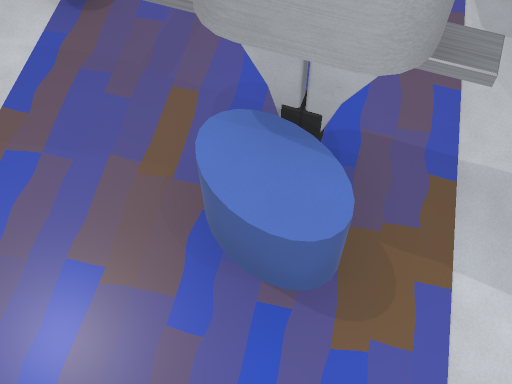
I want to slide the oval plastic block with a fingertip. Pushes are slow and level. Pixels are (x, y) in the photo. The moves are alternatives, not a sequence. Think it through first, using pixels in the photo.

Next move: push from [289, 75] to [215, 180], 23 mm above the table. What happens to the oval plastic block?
Center of mass: [271, 201]
Looking along the push, its line passes 24 mm right of the center of mass.
Pushing on the right turns it counterclockwise.
Answer: It slides, and turns counterclockwise by about 30° (seen from above).

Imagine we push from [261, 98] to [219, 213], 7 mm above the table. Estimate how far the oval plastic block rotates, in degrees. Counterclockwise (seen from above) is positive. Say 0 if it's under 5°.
Center of mass: [271, 201]
Looking along the push, its line passes 21 mm right of the center of mass.
Pushing on the right turns it counterclockwise.
Answer: 23

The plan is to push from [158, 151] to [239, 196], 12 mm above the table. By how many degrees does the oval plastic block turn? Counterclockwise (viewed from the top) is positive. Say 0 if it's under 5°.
Center of mass: [271, 201]
The line of the push goes through the center of mass.
That leaves almost no lever to turn it.
Answer: 0

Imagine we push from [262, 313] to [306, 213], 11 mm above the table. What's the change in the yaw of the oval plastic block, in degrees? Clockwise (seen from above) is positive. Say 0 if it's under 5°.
Center of mass: [271, 201]
Looking along the push, its line passes 13 mm right of the center of mass.
Pushing on the right turns it counterclockwise.
Answer: -26

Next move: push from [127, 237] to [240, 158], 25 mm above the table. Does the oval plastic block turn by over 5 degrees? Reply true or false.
Center of mass: [271, 201]
Looking along the push, its line passes 22 mm left of the center of mass.
Pushing on the left turns it clockwise.
Answer: true
